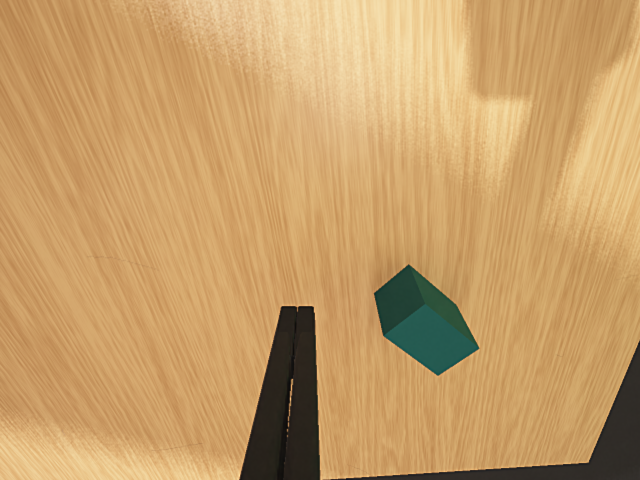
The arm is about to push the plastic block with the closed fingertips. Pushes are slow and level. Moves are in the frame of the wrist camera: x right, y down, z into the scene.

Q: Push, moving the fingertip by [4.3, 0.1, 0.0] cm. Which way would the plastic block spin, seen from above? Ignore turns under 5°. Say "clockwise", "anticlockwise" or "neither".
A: clockwise
